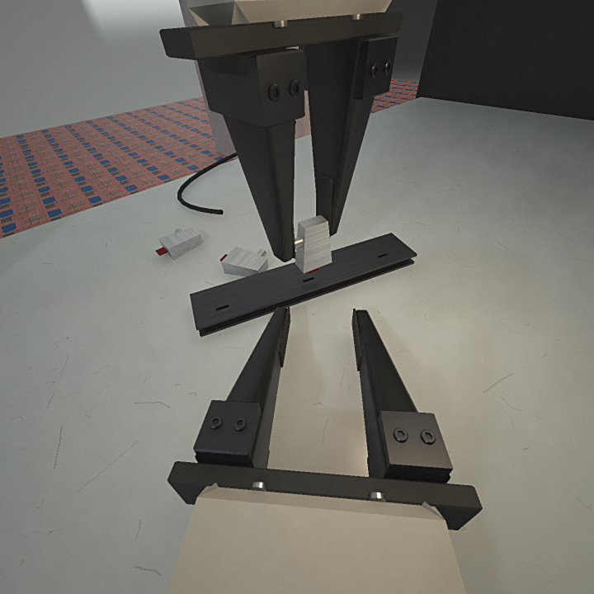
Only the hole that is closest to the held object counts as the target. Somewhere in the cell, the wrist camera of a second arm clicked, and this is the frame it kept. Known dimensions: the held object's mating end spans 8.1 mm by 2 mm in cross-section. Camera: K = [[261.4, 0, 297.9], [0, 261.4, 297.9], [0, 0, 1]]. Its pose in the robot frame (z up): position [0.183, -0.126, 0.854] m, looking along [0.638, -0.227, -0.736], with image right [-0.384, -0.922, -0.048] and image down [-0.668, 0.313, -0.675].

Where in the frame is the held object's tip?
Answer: (313, 271)
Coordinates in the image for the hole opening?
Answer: (308, 279)
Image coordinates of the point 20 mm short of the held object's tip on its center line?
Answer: (313, 246)
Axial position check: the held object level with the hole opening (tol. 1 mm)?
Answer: No
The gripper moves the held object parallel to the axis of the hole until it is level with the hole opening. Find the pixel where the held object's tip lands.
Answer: (313, 279)
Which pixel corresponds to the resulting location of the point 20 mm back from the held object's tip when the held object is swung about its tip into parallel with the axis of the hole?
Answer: (313, 246)
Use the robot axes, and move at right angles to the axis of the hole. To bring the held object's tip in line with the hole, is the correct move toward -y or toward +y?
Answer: +y
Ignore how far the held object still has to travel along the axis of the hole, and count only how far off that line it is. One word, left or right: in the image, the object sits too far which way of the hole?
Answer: right
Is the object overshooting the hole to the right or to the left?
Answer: right
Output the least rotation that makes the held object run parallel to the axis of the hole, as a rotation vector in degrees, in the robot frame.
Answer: [0, 0, 0]
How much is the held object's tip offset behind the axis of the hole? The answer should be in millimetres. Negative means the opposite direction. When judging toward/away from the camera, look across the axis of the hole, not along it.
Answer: -0.4
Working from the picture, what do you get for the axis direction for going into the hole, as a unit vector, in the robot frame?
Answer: [0.00, 0.00, -1.00]
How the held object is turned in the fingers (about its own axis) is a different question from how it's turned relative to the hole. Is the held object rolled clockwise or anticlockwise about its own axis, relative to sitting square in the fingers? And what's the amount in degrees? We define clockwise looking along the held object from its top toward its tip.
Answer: Unclear from this view: somewhere between 22.0 deg clockwise and 7.0 deg anticlockwise. I'd look again from closer, or from another side.
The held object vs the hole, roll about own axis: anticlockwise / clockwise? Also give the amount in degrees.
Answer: Hard to tell from this view: probably between 7.0 deg clockwise and 22.0 deg anticlockwise. I'd look again from closer, or from another side.
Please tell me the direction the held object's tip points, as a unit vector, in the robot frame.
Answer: [0.00, 0.00, -1.00]
